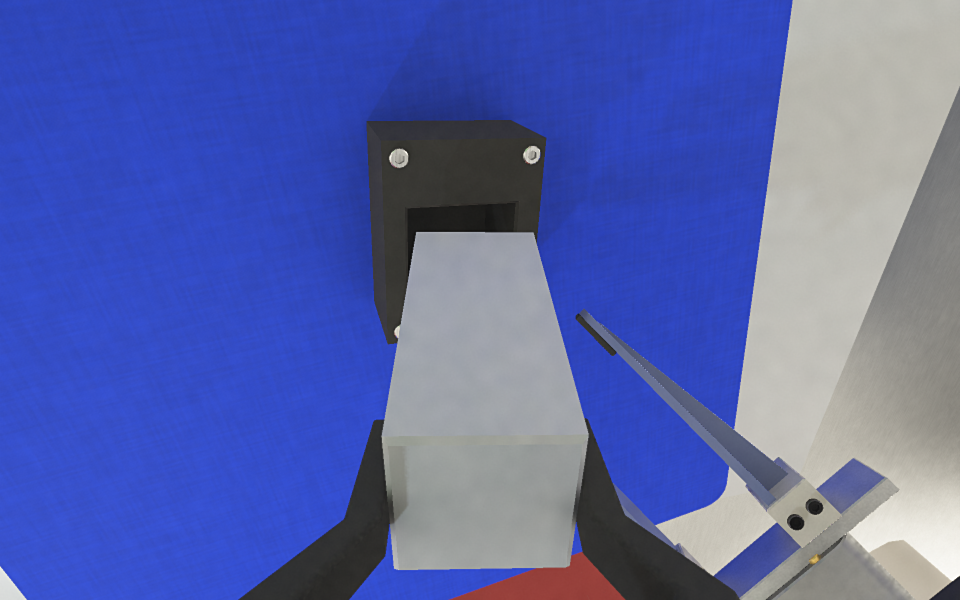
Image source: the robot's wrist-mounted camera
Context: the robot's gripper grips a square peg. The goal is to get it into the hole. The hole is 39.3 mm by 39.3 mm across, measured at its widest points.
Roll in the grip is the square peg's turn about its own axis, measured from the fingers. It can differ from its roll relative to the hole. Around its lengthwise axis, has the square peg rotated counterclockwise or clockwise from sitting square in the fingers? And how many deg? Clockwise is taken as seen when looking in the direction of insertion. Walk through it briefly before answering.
Across its leading end, its midline runs from (422, 282) to (526, 282)
Square in the fingers, that would run from (422, 282) to (526, 282)
So it's rolled about 0°
Answer: 0 degrees
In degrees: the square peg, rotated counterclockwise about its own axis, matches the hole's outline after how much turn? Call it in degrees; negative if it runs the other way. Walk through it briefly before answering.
Across its leading end, its midline runs from (422, 282) to (526, 282)
Matched to the hole, that would run from (422, 280) to (526, 283)
So it's rolled about 2° counterclockwise
Answer: -2
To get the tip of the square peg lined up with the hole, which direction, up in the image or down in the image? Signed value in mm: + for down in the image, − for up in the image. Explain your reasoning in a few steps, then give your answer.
Leading end at (474, 282), hole at (462, 258)
Gap along the axis ≈ 15.6 mm
Pushed straight in, it lands at (462, 264)
Its miss has a component of 5.9 px down in the image
Scale that way ≈ 2.53 px/mm
Offset = 5.9 / 2.53 = 2.3 mm
Answer: -2.3
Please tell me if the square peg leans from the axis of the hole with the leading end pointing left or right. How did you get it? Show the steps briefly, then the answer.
Leading end at (474, 282)
50 mm back along its center line: (478, 370)
If it were straight, that would be at (528, 358)
The difference has a component of 48.3 px left
At about 3.59 px/mm, that's 48.3 / 3.59 = 13.5 mm
Its rear end leans asin(13.5 / 50) = 16° that way, so its leading end points right
Answer: right
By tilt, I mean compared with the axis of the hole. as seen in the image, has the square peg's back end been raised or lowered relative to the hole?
it's been lowered.
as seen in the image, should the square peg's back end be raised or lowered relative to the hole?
it should be raised.
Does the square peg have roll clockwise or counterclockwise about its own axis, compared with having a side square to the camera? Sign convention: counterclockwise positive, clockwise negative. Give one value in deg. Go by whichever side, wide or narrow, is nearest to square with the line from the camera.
-3
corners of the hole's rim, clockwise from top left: (407, 209), (516, 203), (509, 301), (409, 312)
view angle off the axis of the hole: 27 degrees
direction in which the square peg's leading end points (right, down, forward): [-0.03, -0.50, 0.87]
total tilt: 16 degrees
